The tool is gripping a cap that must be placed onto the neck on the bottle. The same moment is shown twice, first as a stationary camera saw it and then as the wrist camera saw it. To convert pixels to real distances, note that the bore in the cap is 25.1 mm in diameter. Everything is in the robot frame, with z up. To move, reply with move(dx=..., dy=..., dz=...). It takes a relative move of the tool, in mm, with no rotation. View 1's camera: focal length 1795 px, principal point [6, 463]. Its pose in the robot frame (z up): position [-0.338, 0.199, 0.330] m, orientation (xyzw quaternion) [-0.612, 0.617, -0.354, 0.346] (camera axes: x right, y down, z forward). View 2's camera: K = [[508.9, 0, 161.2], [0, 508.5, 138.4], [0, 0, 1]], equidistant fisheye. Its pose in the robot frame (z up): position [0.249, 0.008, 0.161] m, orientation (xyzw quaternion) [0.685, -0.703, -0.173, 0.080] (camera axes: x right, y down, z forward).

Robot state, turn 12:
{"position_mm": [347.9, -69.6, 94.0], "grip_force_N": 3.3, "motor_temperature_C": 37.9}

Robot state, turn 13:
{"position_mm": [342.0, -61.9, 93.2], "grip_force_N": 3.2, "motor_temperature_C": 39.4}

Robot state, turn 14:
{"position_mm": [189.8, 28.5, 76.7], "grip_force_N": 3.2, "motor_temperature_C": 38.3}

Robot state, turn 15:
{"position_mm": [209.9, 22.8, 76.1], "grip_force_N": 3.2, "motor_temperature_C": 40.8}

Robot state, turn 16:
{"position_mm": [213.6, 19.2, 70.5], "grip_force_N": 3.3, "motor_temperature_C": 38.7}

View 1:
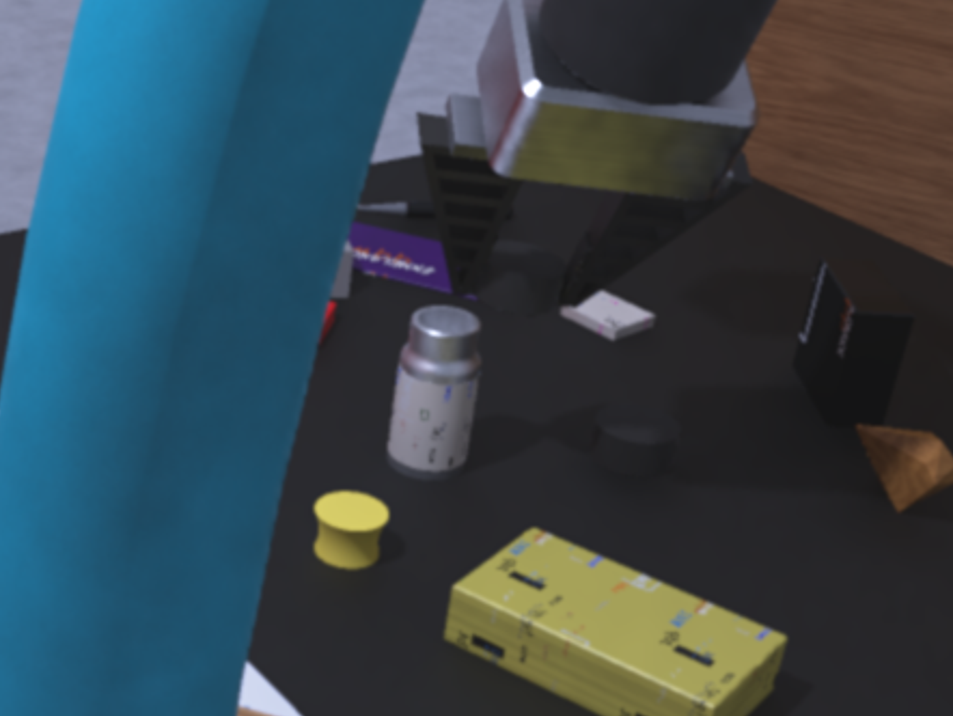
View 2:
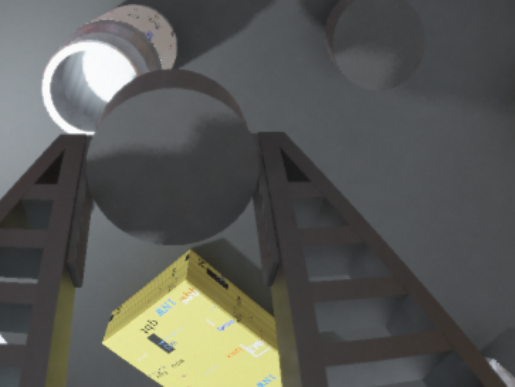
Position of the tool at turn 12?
[347.9, -69.6, 94.0]
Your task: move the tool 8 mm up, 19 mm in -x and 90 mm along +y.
move(dx=-19.0, dy=90.0, dz=8.0)
